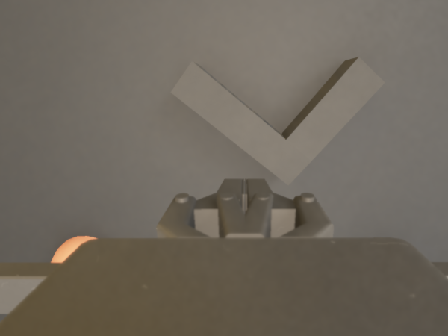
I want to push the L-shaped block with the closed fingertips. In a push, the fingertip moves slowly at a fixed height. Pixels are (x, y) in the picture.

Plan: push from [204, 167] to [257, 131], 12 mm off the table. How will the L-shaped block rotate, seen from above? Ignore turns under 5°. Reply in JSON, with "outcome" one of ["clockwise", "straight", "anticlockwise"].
{"outcome": "straight"}
